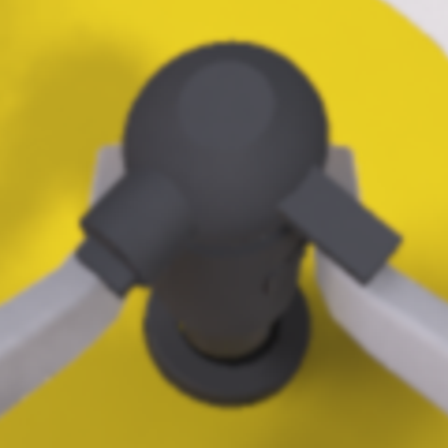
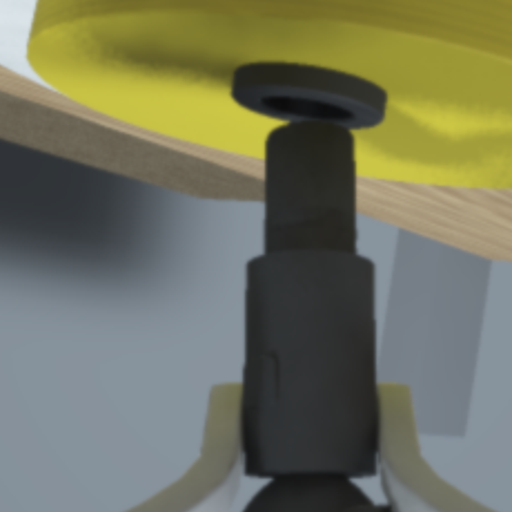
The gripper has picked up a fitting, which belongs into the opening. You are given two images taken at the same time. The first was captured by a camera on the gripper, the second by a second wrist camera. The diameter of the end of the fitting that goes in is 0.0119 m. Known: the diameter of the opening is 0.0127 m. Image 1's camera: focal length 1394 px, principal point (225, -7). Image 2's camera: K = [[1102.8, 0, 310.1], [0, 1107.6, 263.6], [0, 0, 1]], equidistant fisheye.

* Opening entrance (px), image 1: (229, 315)
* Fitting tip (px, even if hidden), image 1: (225, 309)
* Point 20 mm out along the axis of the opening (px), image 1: (258, 236)
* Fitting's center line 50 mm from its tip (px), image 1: (226, 148)
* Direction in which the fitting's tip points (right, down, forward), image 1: [0.00, 0.49, 0.87]
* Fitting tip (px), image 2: (310, 137)
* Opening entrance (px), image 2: (306, 110)
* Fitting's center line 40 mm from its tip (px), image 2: (310, 441)
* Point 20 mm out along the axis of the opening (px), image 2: (282, 257)
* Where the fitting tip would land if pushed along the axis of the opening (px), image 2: (314, 109)
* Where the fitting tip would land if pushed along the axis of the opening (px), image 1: (221, 323)
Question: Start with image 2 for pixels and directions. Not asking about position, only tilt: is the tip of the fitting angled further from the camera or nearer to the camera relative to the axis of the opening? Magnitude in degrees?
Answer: Further, 11°
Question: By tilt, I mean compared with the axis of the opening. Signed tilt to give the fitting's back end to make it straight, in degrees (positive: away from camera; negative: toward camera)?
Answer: +11°
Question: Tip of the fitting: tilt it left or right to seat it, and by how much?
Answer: Right by 9°
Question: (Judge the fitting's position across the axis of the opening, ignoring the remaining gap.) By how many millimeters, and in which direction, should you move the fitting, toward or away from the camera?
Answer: 1.1 mm away from the camera
